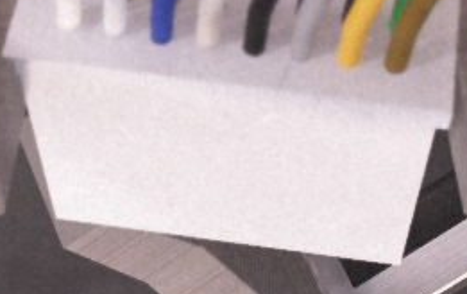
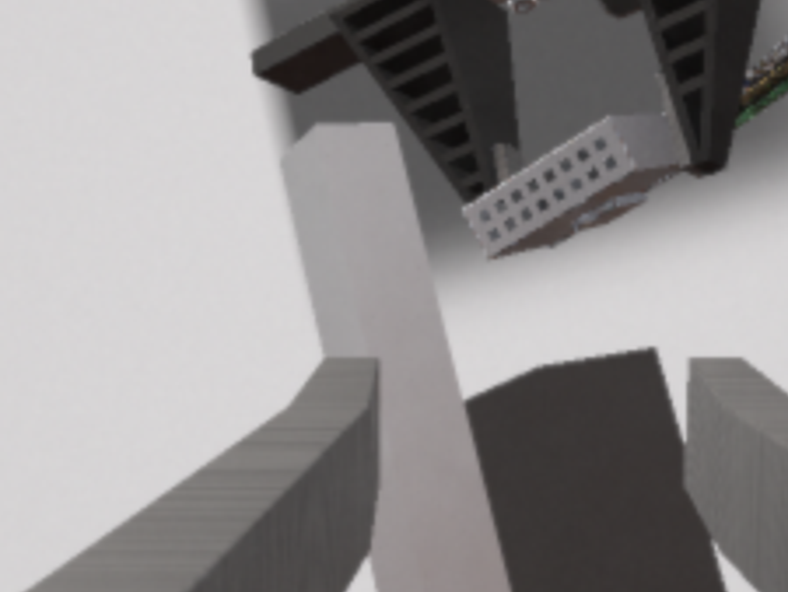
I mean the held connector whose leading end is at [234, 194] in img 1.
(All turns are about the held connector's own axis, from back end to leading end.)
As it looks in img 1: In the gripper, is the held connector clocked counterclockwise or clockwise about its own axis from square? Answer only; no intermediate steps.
Clockwise

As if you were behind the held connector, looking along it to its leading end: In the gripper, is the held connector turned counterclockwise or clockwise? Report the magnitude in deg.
Clockwise, 9°

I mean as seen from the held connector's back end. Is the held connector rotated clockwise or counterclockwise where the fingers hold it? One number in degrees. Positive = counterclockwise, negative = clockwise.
-9
